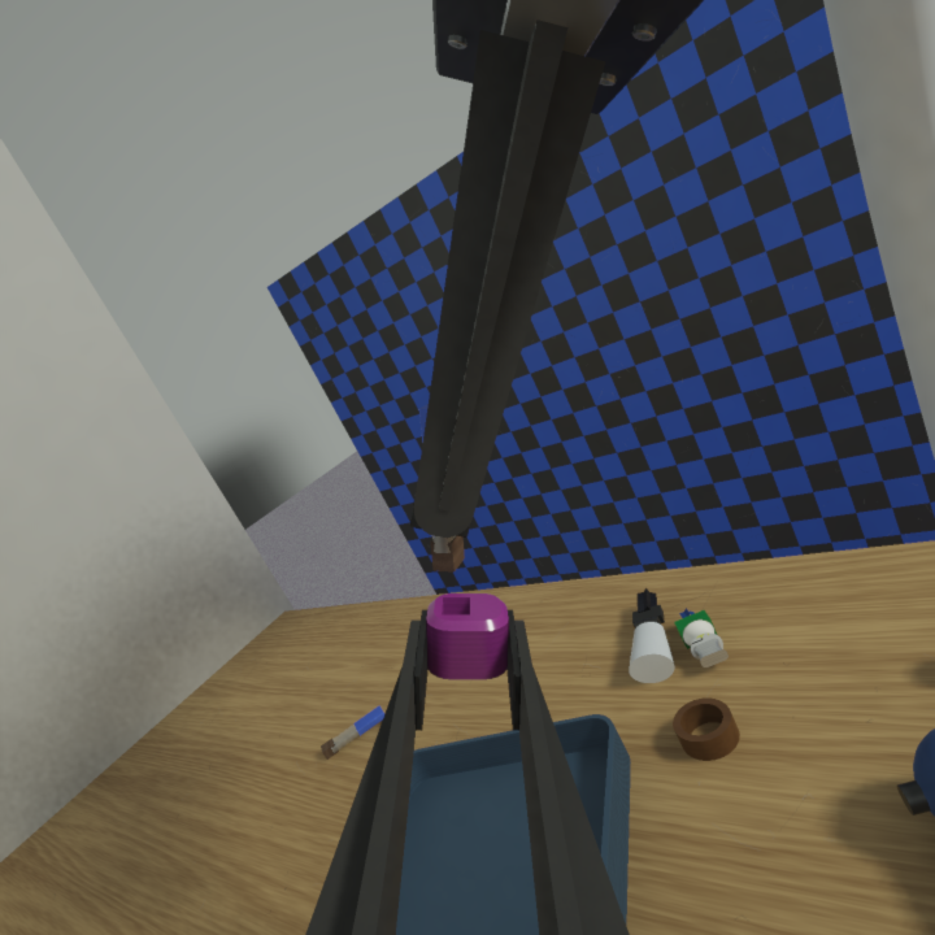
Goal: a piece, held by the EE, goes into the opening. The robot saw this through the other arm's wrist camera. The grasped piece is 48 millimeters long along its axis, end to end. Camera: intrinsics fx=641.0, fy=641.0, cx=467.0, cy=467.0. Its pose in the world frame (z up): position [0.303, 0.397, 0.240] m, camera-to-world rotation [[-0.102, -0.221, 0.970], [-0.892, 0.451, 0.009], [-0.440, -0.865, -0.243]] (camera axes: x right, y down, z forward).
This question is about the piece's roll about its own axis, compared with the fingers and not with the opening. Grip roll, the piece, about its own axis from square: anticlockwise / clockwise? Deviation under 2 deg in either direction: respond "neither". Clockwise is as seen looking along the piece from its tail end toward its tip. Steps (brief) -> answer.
Across its tip, its midline runs from (439, 564) to (459, 565)
Square in the fingers, that would run from (438, 565) to (459, 563)
So it's rolled about 19° clockwise
Answer: clockwise
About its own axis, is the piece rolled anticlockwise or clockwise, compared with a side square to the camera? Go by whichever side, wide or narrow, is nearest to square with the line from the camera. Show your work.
Across its tip, its midline runs from (439, 564) to (459, 565)
Square to the camera, that would run from (438, 565) to (459, 563)
So it's rolled about 21° clockwise
Answer: clockwise
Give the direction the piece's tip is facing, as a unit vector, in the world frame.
[0.04, 0.37, -0.93]
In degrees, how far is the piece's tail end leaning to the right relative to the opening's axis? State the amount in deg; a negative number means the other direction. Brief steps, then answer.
Tip at (449, 564)
10 mm back along its center line: (446, 533)
If it were straight, that would be at (449, 532)
The difference has a component of 2.7 px to the left
At about 3.43 px/mm, that's 2.7 / 3.43 = 0.8 mm
Its tail end leans asin(0.8 / 10) = 5° that way, so its tip points to the right
Answer: -5
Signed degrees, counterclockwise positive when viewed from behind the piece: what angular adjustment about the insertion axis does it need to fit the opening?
+18
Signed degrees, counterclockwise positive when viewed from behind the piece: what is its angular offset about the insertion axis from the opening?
-18
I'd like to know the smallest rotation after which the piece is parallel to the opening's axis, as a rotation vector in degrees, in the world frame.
[5, 1, 0]
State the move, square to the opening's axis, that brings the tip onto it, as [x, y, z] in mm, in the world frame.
[-17.5, -0.3, -0.6]
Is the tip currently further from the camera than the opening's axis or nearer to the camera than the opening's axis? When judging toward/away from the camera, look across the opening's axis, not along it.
further
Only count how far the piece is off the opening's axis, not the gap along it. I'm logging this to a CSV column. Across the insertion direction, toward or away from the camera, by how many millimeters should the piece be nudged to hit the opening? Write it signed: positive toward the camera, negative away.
17.4
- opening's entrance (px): (456, 605)
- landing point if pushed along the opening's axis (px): (449, 579)
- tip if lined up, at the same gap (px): (456, 590)
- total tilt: 5 deg
